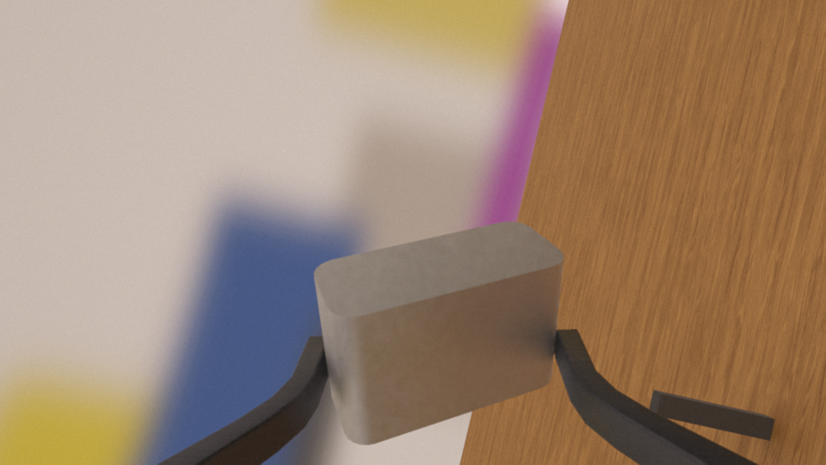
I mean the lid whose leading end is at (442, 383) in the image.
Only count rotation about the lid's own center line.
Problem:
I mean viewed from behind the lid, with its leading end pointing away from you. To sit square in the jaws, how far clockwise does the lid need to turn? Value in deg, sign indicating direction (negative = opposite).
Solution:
24

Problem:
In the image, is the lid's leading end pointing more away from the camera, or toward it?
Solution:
Away
